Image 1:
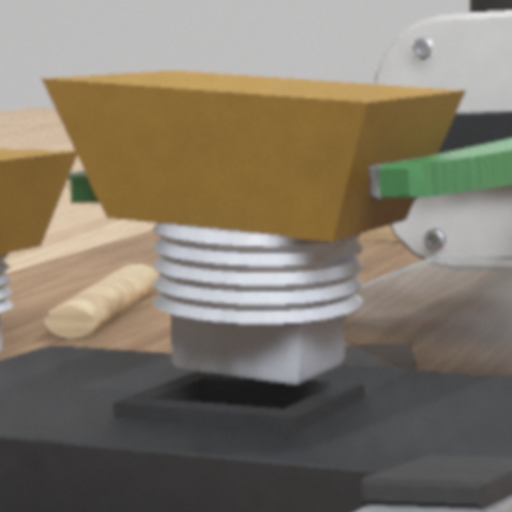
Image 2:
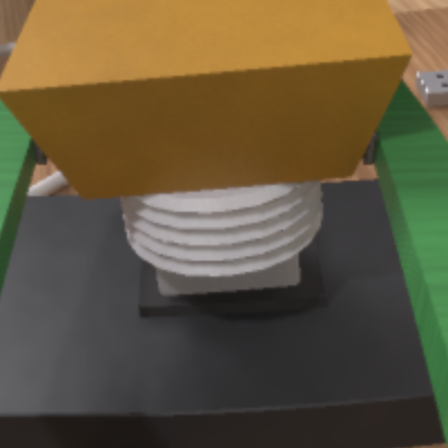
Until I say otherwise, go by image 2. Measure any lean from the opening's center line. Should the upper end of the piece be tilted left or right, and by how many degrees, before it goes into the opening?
Right, 3 degrees

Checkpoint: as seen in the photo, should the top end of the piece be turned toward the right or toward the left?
right

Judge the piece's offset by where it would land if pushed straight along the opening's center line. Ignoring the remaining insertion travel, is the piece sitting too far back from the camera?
No.

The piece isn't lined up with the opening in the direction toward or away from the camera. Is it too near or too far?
Too near

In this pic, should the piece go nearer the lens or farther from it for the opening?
Farther
